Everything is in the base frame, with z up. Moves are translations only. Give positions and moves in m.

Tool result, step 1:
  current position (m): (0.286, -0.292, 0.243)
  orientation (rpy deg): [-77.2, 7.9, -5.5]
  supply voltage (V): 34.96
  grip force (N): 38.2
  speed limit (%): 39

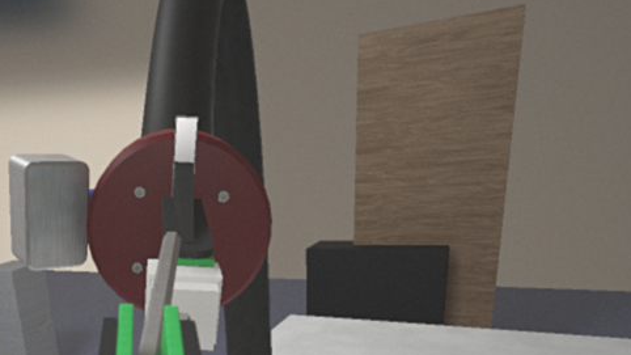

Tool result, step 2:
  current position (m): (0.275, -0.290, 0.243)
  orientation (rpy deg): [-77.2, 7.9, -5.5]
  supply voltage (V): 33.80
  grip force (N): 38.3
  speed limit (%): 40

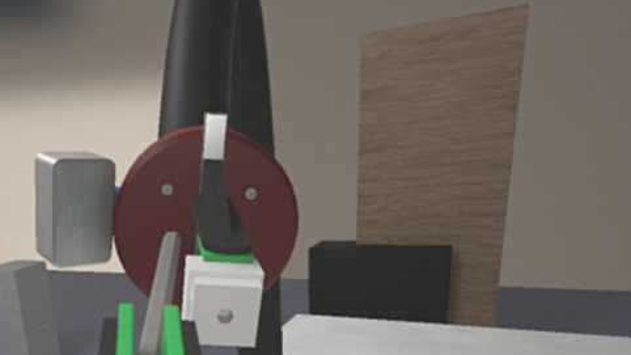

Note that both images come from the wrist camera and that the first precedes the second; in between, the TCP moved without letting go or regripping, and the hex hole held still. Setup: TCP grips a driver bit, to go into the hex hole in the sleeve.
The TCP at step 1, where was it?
(0.286, -0.292, 0.243)

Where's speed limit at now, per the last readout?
40%

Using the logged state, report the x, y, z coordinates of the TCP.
(0.275, -0.290, 0.243)

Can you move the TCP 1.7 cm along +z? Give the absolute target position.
(0.275, -0.290, 0.260)
